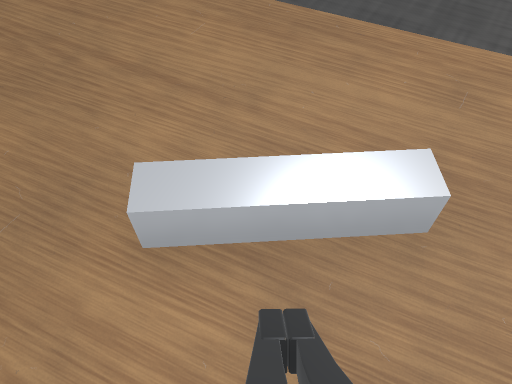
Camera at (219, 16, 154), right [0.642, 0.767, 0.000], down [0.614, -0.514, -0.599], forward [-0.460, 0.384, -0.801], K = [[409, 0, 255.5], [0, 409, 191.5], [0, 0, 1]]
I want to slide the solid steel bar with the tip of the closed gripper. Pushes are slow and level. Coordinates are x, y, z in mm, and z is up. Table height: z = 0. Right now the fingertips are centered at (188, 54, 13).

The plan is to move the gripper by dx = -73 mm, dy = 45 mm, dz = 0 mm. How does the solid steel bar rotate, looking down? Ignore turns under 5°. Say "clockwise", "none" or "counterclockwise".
clockwise

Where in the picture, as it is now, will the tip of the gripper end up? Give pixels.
(249, 146)

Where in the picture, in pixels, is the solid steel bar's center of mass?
(285, 198)

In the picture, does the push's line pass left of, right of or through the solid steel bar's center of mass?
Left of it

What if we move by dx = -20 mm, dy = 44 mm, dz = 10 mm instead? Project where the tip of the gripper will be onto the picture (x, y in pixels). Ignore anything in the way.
(332, 207)

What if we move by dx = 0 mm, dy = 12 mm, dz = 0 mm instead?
(308, 302)

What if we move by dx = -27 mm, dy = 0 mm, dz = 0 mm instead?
(236, 269)

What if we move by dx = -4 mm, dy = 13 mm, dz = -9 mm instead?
(300, 303)

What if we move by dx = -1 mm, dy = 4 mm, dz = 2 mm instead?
(289, 311)
